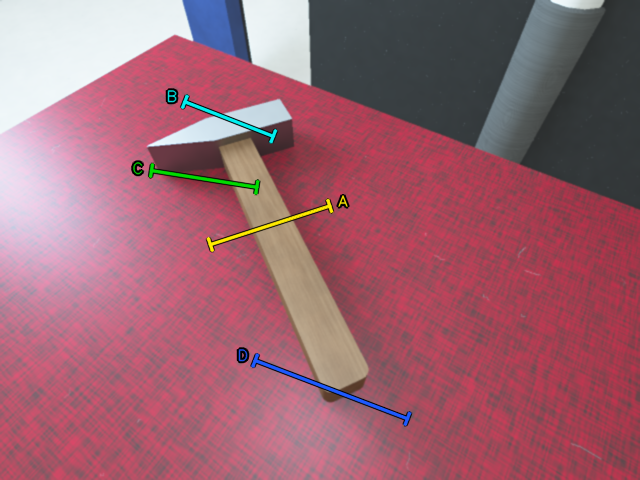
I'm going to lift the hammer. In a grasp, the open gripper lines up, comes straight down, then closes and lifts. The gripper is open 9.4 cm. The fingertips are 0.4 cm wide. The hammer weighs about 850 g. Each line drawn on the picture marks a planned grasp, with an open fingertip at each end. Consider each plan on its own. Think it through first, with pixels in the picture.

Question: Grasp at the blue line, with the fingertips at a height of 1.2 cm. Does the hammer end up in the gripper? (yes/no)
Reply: Open fingertips: (255, 360) and (407, 418)
Way in: clear.
The fingers overlap it by 1.2 cm from their tips.
They meet a corner or a slope.
That's too steep for friction to hold.
Answer: no

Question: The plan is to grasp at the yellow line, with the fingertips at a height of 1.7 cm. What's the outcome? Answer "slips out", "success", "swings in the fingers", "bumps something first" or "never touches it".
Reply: Open fingertips: (210, 244) and (329, 205)
Way in: clear.
The fingers overlap it by 0.7 cm from their tips.
Width at the pads: 2.8 cm
Once gripped, the pads press on it head-on.
Weight: about 850 g
Center of mass: (240, 147), 9.6 cm horizontally from the middle of where it's gripped
That's more twist than the pads can resist.
Answer: swings in the fingers
